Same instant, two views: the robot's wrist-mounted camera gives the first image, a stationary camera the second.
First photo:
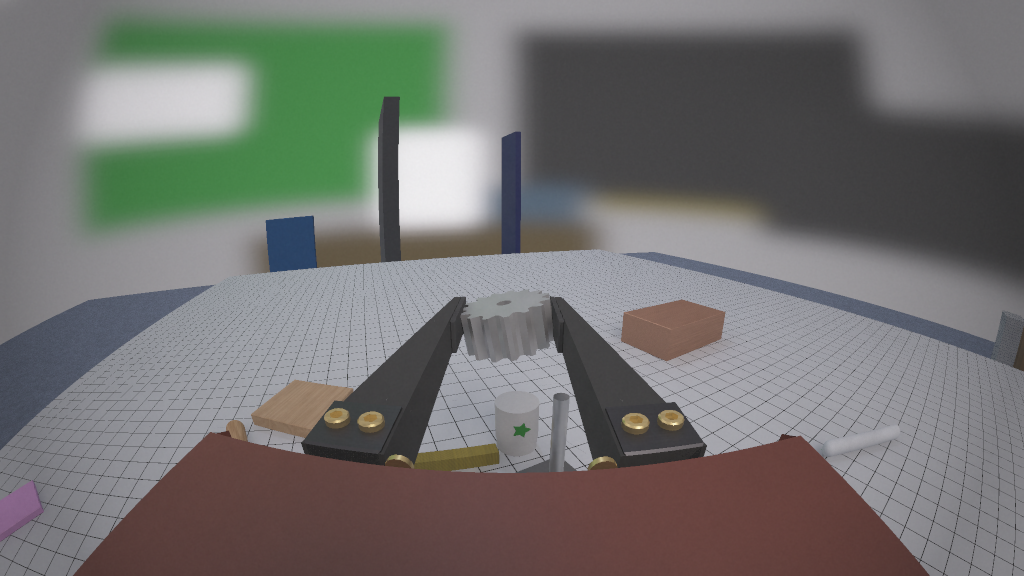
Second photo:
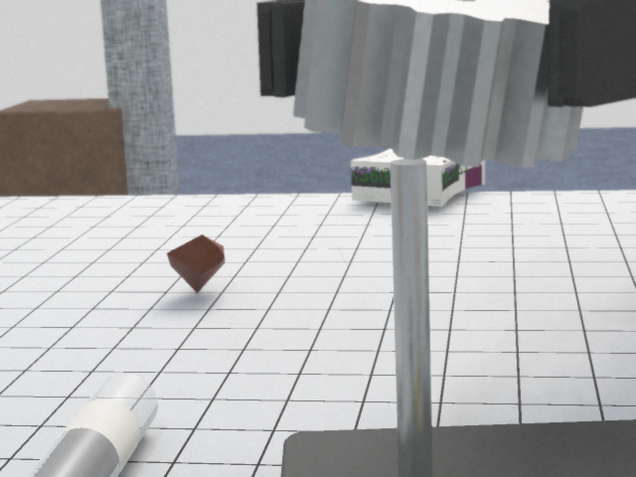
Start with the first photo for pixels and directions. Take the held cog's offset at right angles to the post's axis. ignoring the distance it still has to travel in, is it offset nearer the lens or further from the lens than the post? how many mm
further from the lens, 29.0 mm
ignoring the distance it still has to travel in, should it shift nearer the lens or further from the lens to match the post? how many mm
nearer the lens, 29.0 mm
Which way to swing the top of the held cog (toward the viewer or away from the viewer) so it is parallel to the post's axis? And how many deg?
away, 1 degree
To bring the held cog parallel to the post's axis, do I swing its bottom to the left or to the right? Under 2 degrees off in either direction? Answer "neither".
left
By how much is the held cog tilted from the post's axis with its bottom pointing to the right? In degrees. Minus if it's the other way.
10
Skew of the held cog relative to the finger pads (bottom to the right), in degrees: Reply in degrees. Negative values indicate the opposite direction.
10
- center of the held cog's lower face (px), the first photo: [511, 342]
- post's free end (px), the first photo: [561, 396]
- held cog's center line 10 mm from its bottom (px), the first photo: [507, 321]
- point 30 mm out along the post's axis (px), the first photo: [565, 324]
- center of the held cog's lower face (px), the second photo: [433, 128]
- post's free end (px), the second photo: [408, 161]
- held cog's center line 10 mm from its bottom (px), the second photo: [443, 60]
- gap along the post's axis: 11.3 mm
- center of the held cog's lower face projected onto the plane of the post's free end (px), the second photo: [434, 204]
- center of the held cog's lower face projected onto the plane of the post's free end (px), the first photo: [511, 364]
